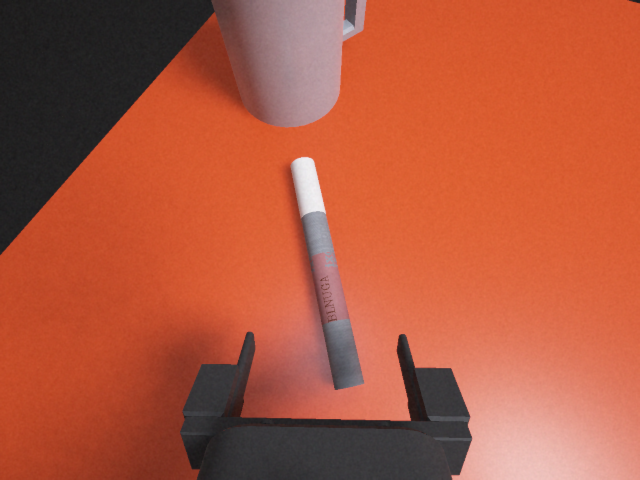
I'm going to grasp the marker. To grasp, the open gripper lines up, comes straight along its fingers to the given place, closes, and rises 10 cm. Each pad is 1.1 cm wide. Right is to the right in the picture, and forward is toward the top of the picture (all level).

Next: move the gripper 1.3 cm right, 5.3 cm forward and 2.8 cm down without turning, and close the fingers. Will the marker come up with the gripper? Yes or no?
No

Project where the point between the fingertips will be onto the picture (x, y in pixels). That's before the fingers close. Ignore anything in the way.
(348, 249)
